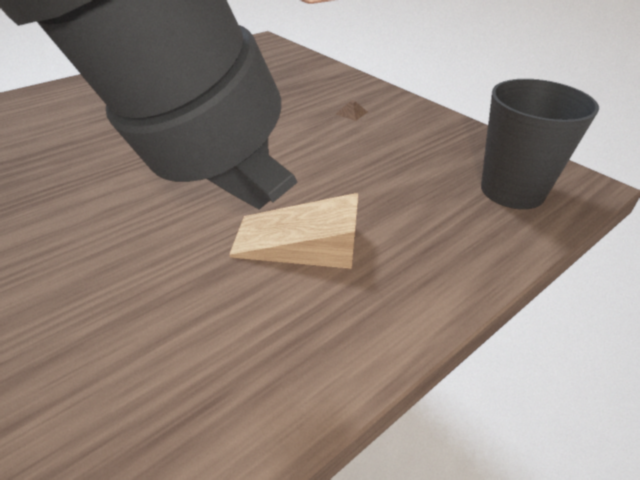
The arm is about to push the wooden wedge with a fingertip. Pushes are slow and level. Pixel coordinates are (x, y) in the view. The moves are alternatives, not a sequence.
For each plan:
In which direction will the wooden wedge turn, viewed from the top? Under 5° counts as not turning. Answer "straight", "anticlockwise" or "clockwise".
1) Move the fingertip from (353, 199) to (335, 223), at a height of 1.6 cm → clockwise
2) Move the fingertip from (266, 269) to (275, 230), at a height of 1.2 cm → clockwise
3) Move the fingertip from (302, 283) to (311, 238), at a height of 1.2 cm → straight
